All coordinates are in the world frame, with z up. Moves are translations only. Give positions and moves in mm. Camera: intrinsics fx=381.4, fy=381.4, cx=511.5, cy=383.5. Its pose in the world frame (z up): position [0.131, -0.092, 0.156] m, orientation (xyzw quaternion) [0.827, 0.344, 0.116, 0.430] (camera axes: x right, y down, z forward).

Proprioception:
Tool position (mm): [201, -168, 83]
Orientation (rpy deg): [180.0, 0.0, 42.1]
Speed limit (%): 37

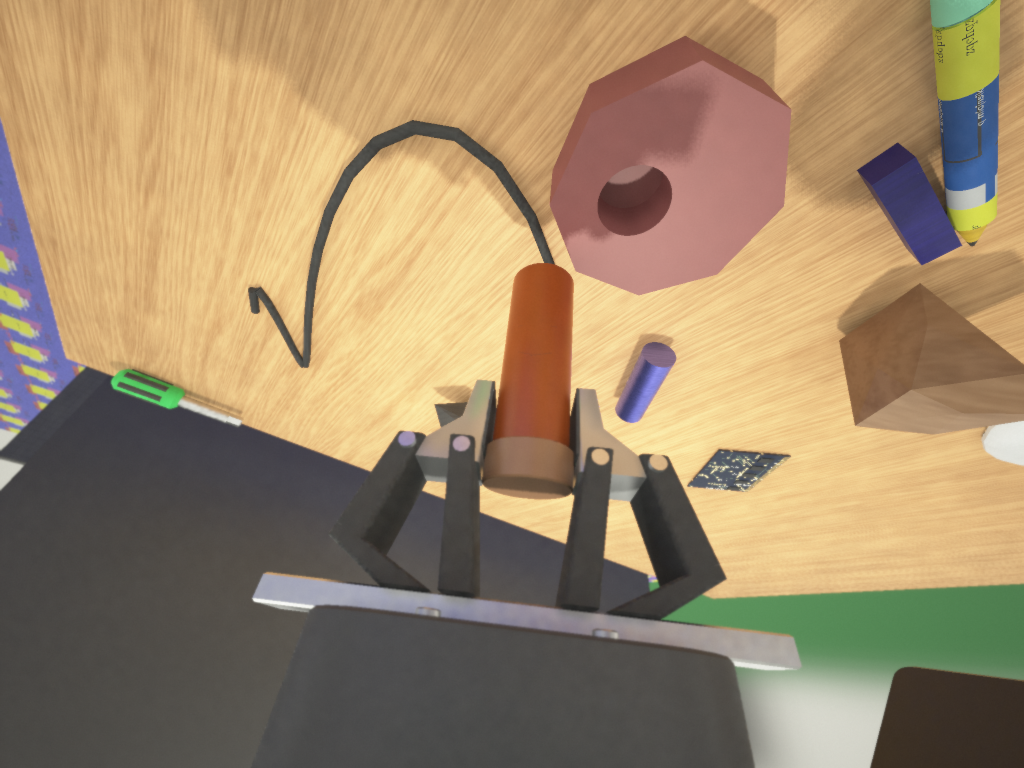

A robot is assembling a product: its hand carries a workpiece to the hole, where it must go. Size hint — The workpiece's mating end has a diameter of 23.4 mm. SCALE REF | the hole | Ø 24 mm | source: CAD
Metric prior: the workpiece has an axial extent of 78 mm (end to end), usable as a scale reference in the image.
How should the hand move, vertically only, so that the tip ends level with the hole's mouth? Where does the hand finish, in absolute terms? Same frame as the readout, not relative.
[201, -168, 74]
